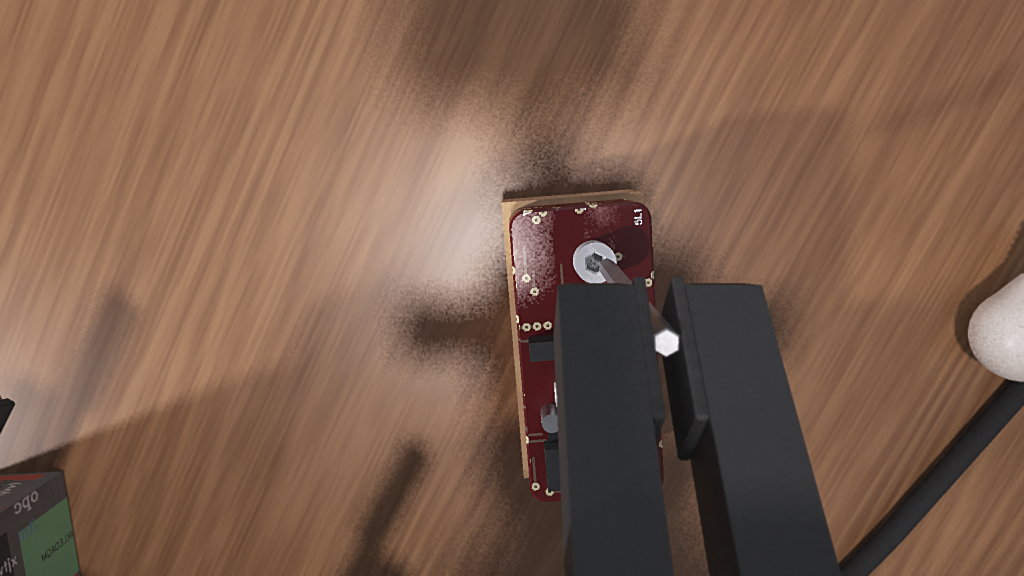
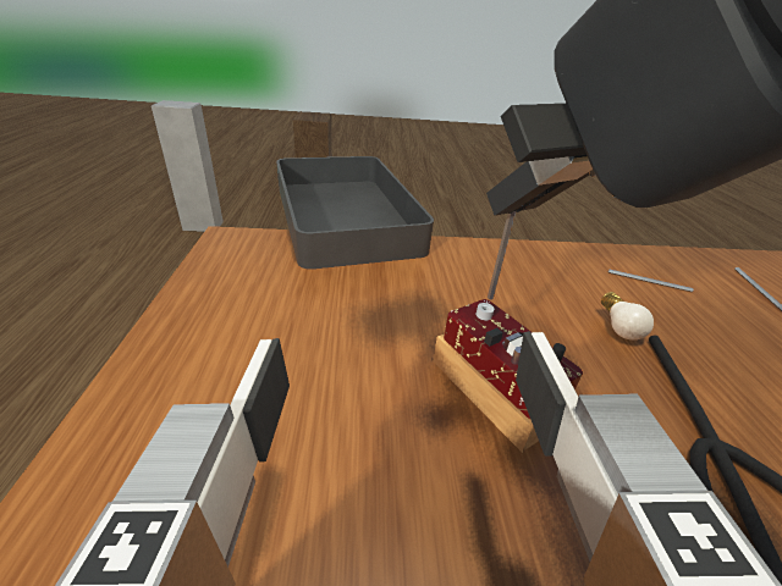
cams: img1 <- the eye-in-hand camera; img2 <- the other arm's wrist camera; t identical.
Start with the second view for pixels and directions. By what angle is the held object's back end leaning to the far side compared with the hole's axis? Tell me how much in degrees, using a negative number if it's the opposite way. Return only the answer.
-2
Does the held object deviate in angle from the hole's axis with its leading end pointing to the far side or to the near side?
Far side
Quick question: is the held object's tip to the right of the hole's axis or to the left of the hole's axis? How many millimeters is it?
0.9 mm right
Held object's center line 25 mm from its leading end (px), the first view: [622, 287]
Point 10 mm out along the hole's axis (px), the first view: [601, 269]
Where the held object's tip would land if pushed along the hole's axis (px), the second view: [487, 306]
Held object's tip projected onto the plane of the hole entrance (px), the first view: [602, 262]
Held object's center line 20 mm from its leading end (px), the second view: [498, 266]
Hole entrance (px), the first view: [595, 263]
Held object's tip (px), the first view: [606, 266]
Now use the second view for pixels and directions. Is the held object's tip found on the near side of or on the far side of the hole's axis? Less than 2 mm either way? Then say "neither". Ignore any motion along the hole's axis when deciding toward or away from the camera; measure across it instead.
neither
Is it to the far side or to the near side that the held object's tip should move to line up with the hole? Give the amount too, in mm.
1.2 mm to the near side
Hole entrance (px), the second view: [485, 307]
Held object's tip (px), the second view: [490, 298]
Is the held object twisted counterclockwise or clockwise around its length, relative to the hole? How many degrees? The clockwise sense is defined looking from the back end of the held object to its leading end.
5° clockwise
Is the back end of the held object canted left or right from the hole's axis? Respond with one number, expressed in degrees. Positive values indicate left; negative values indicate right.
0
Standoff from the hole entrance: 5.9 mm
